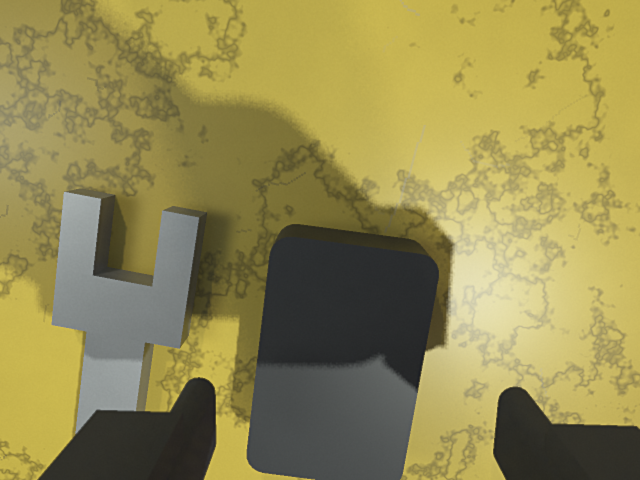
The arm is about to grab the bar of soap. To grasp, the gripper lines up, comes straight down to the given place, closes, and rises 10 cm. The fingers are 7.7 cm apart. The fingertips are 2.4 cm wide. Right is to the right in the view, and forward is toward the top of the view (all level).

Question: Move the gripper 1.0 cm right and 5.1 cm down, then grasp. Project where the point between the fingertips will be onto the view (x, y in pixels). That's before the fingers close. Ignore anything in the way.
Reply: [376, 348]

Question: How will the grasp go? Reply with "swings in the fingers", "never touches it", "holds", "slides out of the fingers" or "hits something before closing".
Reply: hits something before closing

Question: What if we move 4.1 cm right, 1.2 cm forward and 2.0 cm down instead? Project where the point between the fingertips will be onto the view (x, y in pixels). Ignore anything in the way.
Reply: [487, 352]

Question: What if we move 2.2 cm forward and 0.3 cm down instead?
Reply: [355, 340]
